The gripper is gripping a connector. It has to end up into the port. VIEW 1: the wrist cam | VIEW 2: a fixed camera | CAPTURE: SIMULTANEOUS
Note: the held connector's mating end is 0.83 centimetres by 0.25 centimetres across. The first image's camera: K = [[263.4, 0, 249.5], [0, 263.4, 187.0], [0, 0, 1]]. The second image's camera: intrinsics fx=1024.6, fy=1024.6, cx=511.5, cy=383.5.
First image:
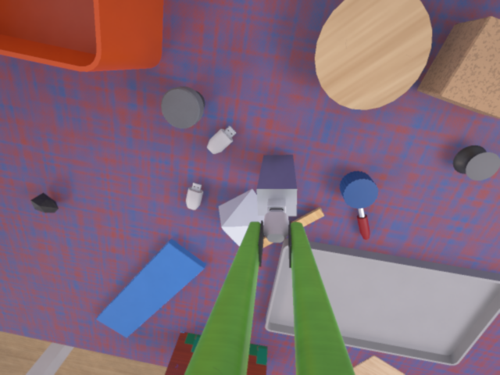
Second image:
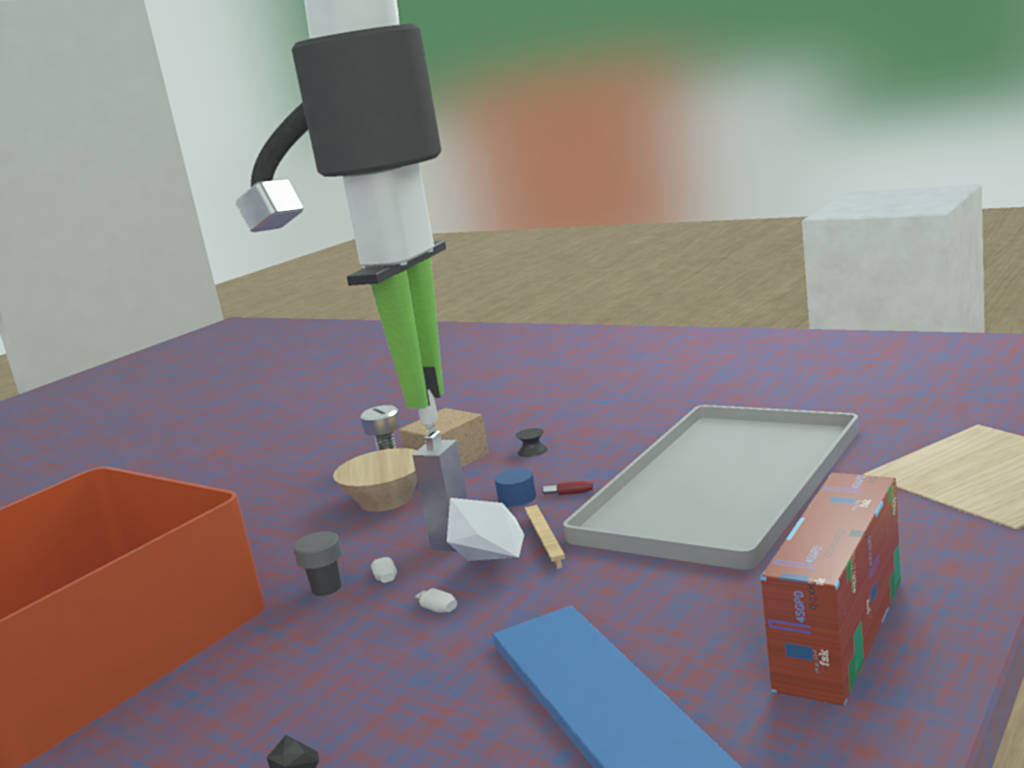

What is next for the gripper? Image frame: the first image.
It's lined up and straight, so guide it straight in.
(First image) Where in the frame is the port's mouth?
(276,210)
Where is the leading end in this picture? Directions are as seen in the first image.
(276,211)
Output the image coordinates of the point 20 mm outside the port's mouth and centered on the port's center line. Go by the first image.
(275,228)
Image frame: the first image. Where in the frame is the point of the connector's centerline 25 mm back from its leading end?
(275,235)
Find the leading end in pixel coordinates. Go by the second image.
(431,431)
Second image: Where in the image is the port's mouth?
(431,433)
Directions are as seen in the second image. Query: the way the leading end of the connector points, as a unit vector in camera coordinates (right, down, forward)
[0.16, 0.94, 0.29]
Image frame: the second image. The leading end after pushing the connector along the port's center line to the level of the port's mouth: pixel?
(432,433)
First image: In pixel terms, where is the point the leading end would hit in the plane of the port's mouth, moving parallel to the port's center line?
(276,210)
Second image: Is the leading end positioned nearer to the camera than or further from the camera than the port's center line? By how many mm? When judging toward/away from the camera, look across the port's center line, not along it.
0 mm
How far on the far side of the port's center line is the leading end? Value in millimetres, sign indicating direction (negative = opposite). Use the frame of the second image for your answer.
0
